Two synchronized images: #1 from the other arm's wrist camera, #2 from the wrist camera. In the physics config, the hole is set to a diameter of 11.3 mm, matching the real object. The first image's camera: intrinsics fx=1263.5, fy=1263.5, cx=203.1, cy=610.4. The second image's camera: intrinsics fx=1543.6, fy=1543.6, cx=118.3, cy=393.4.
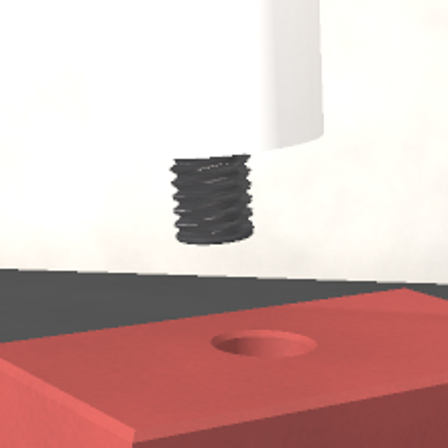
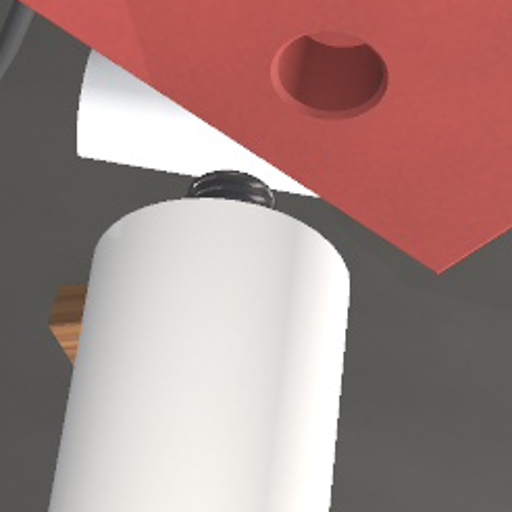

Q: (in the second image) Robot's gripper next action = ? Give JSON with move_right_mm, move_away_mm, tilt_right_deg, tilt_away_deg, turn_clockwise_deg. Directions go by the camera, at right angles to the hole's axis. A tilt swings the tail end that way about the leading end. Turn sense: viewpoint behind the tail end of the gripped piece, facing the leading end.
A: {"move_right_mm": 7.9, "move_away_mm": -10.4, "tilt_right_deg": -3, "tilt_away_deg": -4, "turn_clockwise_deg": 0}
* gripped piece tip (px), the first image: [214, 236]
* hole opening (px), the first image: [263, 343]
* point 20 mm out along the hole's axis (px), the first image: [271, 164]
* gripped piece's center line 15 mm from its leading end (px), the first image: [206, 106]
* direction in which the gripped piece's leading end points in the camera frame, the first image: [0.07, 0.88, 0.46]
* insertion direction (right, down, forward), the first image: [-0.02, 0.90, 0.44]
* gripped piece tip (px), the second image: [231, 196]
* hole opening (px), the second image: [329, 76]
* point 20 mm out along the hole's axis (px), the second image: [305, 213]
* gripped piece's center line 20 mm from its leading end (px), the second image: [210, 349]
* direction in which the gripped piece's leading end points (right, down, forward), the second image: [0.14, -0.85, 0.51]
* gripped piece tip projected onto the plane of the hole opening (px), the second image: [244, 131]
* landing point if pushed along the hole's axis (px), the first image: [212, 318]
